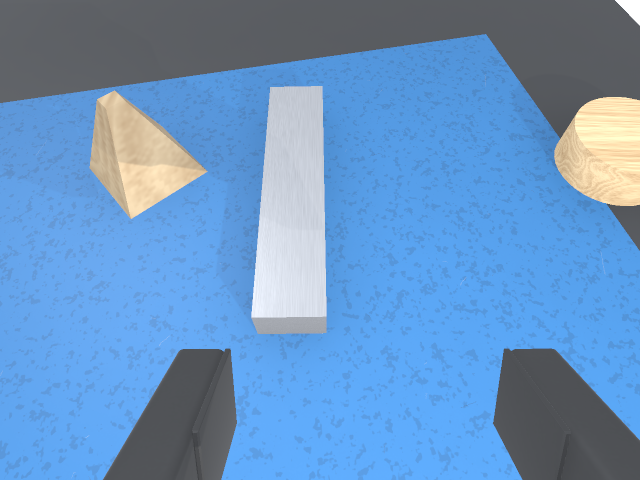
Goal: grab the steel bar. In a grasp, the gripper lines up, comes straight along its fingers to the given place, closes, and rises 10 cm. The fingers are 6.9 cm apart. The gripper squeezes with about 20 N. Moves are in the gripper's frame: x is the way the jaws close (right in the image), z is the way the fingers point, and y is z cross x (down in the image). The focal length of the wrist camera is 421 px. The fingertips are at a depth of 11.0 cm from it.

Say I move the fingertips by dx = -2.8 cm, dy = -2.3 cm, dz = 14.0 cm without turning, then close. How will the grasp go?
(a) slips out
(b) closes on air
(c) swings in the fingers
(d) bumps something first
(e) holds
e

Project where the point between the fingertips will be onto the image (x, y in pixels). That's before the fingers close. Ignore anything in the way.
(294, 191)

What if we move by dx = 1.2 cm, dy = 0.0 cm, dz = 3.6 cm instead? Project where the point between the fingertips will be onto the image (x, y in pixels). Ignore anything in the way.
(389, 318)

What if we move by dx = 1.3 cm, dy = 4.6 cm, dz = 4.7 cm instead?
(385, 406)

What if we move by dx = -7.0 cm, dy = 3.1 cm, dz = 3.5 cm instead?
(163, 396)

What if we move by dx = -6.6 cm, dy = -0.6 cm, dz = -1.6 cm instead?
(76, 411)
